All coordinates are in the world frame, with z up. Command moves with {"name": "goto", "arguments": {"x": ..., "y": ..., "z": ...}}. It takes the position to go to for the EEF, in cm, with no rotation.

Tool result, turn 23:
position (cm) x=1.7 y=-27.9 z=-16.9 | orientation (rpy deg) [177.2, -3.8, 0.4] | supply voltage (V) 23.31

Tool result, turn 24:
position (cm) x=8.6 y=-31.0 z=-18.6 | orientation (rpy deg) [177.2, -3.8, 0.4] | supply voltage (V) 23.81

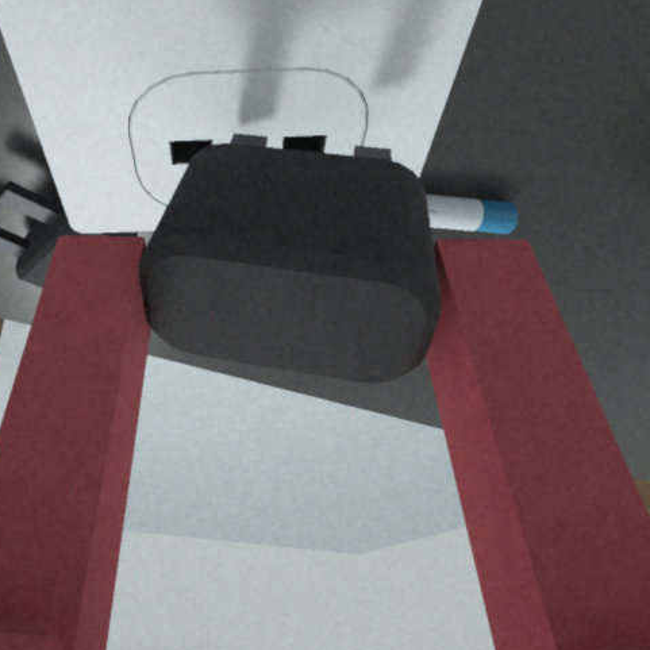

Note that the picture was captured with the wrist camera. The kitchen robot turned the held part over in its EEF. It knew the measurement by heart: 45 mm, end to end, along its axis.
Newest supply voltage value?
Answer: 23.81 V

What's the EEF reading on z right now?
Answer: -18.6

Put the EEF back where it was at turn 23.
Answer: {"name": "goto", "arguments": {"x": 1.7, "y": -27.9, "z": -16.9}}

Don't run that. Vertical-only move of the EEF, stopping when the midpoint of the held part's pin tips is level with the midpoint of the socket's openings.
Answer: {"name": "goto", "arguments": {"x": 8.6, "y": -31.0, "z": -19.2}}
